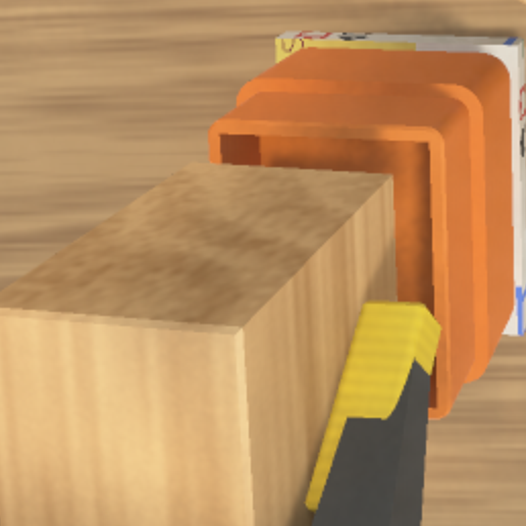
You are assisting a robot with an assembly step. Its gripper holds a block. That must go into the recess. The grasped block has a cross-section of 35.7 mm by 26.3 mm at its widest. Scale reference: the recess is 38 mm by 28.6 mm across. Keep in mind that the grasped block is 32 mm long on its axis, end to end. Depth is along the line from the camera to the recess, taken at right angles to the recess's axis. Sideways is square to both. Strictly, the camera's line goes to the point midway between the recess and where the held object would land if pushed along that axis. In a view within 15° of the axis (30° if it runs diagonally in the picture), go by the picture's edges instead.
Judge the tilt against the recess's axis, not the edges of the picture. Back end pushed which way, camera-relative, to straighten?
Toward the camera.
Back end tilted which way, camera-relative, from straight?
Away from the camera.
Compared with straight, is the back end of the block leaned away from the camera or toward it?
Away from the camera
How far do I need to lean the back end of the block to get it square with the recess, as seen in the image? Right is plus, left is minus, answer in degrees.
2°
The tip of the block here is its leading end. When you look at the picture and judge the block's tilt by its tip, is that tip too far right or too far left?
The tip is too far right.
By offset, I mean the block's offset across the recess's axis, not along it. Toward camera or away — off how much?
0.7 mm toward the camera.
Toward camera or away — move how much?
0.7 mm away from the camera.
